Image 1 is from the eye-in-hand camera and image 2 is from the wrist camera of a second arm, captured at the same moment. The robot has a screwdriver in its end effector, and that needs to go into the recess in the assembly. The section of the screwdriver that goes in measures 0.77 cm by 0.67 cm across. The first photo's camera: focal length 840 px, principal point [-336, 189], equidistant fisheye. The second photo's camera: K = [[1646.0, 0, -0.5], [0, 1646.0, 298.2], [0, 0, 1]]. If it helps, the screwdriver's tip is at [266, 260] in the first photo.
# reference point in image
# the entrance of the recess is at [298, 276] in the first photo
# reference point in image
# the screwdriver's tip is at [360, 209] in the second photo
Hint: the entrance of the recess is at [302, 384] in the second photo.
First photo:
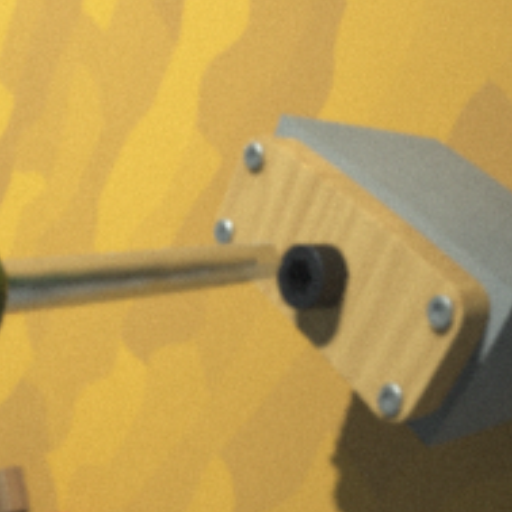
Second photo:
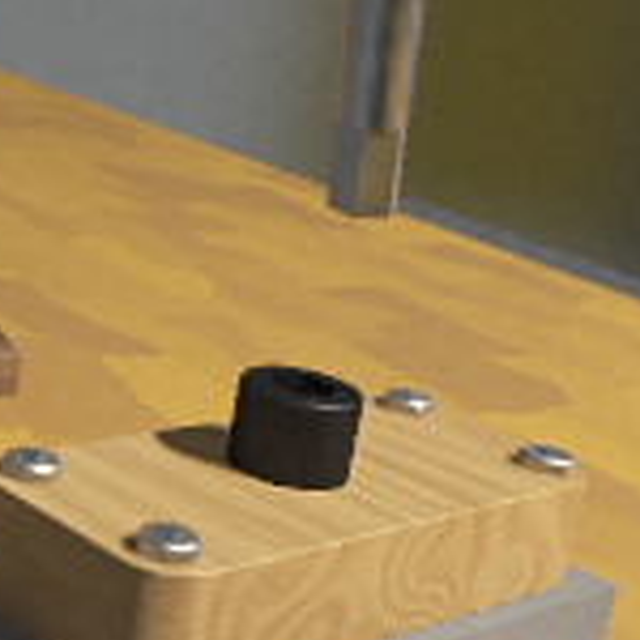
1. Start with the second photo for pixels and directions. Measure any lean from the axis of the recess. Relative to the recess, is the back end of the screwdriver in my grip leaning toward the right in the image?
No

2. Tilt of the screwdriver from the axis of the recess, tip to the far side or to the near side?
far side

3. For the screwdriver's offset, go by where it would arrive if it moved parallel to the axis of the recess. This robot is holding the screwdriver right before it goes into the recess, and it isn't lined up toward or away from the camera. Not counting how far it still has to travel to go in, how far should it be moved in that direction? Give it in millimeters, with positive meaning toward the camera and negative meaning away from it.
-11 mm

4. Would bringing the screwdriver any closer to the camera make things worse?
Yes

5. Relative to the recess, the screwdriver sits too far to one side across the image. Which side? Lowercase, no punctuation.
right

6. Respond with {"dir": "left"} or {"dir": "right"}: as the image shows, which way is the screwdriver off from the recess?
{"dir": "right"}
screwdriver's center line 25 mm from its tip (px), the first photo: [196, 268]
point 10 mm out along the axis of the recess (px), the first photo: [270, 277]
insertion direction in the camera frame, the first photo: [0.99, 0.04, 0.12]
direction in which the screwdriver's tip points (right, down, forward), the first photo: [0.95, 0.00, 0.31]
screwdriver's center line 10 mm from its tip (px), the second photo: [371, 119]
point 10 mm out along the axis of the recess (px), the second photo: [317, 302]
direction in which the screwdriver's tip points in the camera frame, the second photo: [-0.02, 0.91, 0.41]
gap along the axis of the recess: 2.3 cm
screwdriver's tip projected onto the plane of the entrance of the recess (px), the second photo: [320, 417]
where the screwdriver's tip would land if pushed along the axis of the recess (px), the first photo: [334, 259]

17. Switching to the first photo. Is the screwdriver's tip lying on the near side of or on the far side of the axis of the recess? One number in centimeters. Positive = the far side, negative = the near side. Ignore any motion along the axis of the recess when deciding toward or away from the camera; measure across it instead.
-1.1

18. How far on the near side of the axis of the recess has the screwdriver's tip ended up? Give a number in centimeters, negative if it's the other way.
1.1

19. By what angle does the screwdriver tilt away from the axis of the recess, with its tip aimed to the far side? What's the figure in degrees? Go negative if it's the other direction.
11
